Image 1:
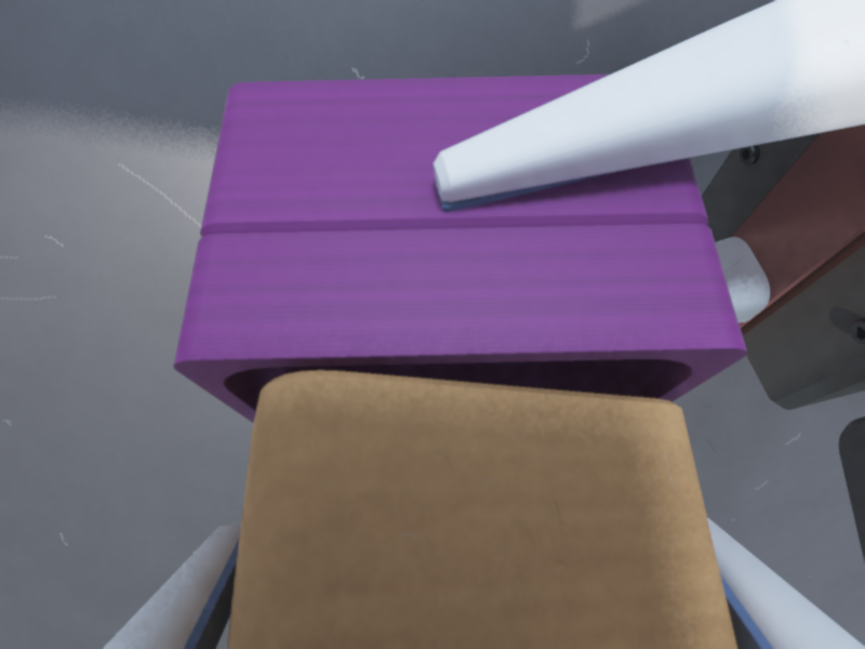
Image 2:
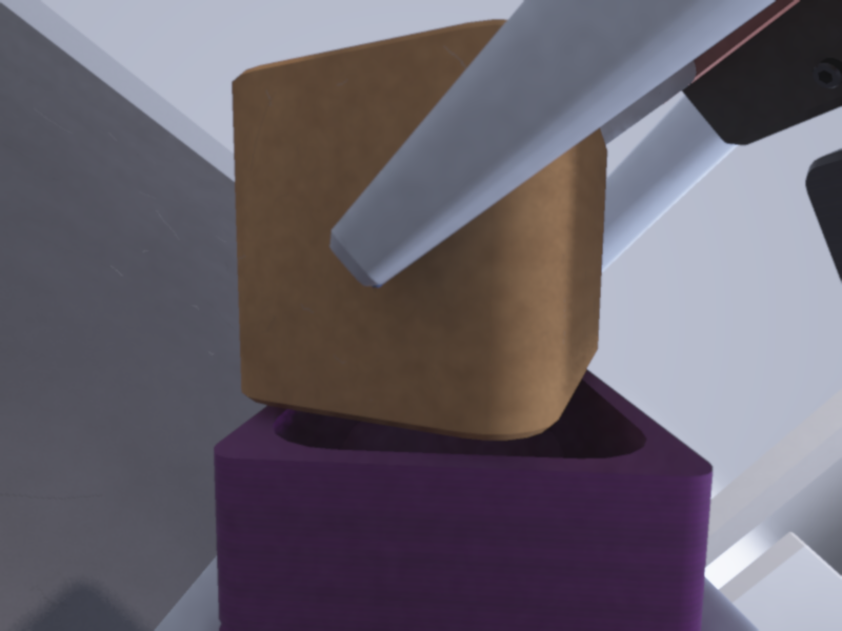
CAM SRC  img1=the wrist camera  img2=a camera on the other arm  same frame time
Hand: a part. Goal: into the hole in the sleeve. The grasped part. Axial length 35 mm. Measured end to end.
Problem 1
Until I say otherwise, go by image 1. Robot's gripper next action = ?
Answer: Roll the part 21° counterclockwise, as seen from its rear end. Then push it straight in.

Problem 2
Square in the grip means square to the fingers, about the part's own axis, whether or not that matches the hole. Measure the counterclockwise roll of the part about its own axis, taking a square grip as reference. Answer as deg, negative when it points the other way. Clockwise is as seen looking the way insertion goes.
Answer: -21

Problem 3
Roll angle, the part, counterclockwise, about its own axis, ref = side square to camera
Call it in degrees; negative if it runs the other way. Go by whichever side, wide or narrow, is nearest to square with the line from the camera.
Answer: -24
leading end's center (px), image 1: [459, 420]
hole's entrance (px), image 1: [454, 407]
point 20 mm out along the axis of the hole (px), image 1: [460, 551]
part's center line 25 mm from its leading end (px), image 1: [468, 611]
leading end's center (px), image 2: [455, 366]
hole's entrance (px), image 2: [454, 378]
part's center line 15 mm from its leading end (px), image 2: [456, 267]
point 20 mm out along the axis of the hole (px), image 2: [456, 246]
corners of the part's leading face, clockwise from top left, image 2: [223, 398], [424, 334], [596, 347], [534, 449]
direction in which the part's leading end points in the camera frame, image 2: [-0.01, 0.99, 0.11]
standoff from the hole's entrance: 2.0 mm
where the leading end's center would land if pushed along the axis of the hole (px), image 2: [454, 379]
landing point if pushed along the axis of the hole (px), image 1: [458, 406]

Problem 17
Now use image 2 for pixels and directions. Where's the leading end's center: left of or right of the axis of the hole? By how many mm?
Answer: right, 0.1 mm
